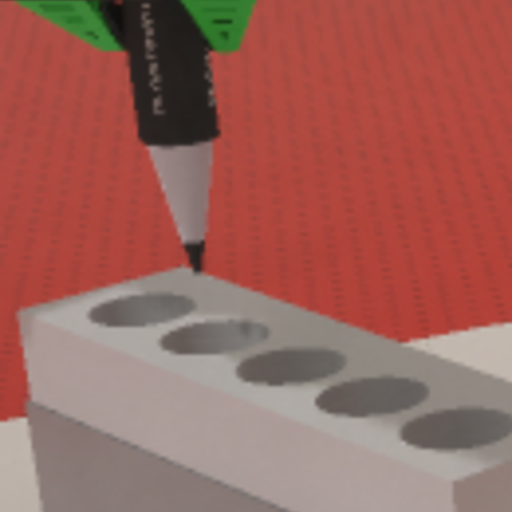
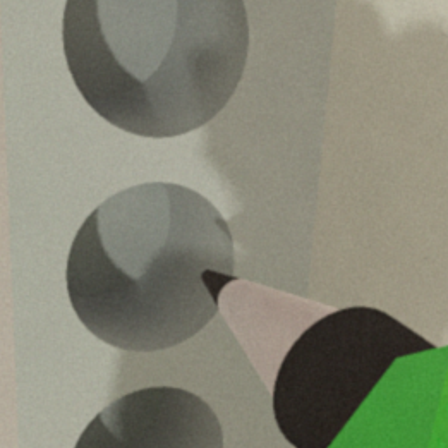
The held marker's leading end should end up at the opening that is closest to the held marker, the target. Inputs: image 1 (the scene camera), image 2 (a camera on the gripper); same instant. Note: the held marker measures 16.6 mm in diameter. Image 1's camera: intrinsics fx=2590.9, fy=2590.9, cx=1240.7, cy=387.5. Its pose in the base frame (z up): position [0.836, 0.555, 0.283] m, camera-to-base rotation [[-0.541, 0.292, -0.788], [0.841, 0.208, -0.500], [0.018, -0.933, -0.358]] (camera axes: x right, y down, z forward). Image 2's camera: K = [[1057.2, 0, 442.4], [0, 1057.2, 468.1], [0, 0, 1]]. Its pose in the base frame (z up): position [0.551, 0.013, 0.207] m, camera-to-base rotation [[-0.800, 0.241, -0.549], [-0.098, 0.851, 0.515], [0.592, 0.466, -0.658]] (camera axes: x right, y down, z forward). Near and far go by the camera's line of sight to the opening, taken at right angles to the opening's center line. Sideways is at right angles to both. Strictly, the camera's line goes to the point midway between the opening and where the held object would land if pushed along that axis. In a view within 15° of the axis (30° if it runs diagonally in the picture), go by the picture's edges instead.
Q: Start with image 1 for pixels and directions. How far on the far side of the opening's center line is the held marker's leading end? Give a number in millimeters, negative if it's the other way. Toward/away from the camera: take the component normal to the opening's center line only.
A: 4.0
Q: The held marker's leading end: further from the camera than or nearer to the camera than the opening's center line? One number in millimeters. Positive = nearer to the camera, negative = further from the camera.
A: -4.0
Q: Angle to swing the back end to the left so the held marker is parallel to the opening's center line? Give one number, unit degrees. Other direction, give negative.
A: 0
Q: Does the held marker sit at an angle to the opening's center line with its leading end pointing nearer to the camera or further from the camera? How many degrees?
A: 0°
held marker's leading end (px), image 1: (197, 272)
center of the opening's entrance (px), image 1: (214, 337)
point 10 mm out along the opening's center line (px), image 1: (209, 295)
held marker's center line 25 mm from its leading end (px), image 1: (183, 165)
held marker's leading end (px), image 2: (207, 276)
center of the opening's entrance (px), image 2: (154, 270)
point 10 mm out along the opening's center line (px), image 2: (187, 297)
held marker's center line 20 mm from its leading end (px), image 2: (288, 339)
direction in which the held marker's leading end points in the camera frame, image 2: [-0.59, -0.47, 0.66]
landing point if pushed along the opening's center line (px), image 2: (158, 238)
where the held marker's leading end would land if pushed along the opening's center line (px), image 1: (205, 332)
